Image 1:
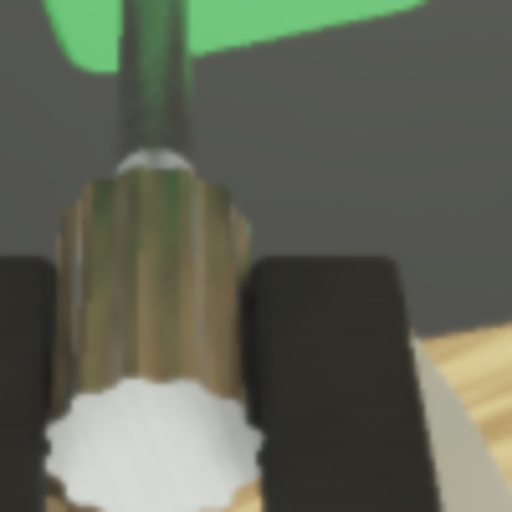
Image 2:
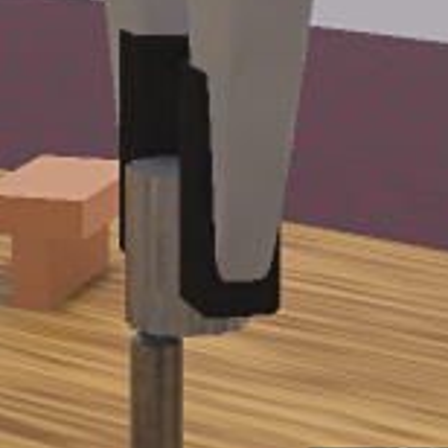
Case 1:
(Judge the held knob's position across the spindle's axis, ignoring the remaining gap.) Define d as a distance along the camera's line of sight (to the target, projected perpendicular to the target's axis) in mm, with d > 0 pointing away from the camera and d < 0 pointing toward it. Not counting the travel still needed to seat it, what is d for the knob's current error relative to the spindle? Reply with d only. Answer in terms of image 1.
3.5
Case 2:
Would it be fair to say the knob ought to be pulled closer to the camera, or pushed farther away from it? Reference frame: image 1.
pulled
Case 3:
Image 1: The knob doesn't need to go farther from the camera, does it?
No, it doesn't.
